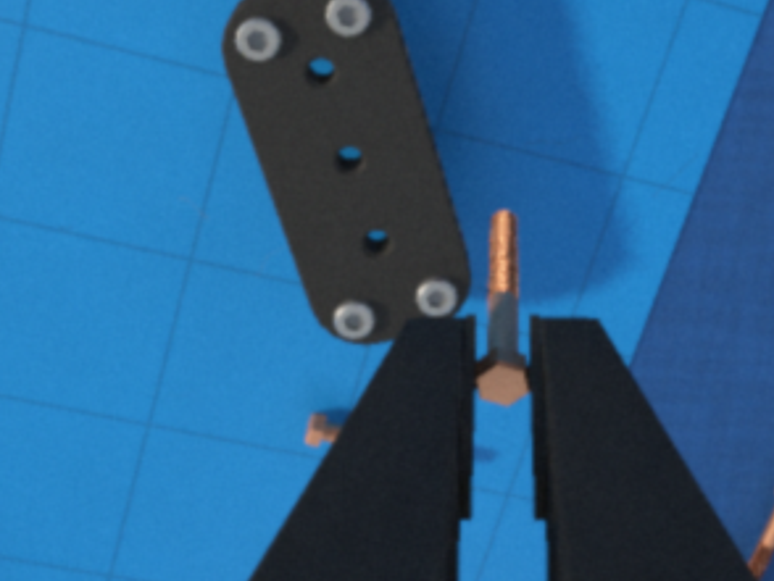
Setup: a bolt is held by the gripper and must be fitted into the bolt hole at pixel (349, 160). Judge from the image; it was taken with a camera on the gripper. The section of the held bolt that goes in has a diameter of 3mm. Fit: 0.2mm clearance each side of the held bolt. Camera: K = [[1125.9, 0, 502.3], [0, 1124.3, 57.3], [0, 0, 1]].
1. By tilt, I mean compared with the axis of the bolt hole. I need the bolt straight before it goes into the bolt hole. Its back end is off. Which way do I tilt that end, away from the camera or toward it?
Toward the camera.
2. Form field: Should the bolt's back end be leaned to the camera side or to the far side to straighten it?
The back end should be leaned 8° to the camera side.
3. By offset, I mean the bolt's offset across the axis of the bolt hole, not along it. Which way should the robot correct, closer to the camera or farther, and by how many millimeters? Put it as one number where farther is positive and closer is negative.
+3.6 mm
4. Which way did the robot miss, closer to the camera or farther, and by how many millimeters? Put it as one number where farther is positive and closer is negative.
-3.6 mm
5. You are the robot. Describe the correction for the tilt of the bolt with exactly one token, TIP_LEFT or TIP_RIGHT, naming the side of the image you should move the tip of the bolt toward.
TIP_LEFT
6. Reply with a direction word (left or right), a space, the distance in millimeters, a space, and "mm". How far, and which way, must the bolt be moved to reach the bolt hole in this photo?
left 17.8 mm
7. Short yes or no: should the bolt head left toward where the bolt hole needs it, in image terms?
Yes
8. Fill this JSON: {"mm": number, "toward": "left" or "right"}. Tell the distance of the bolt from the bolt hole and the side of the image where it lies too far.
{"mm": 17.8, "toward": "right"}
